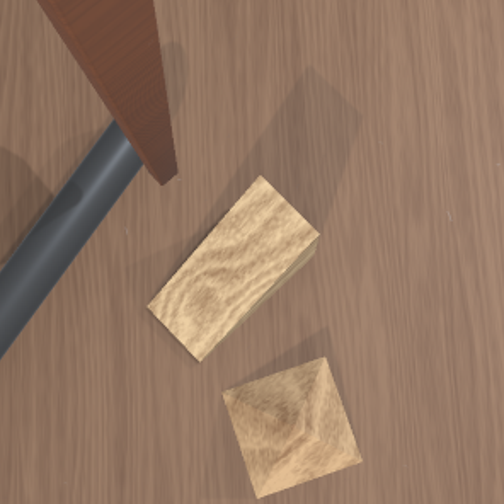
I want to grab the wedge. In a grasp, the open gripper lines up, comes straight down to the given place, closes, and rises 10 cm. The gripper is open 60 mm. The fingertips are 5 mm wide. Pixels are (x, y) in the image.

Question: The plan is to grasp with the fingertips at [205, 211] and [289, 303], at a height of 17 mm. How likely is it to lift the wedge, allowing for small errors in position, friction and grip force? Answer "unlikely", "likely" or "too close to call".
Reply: likely
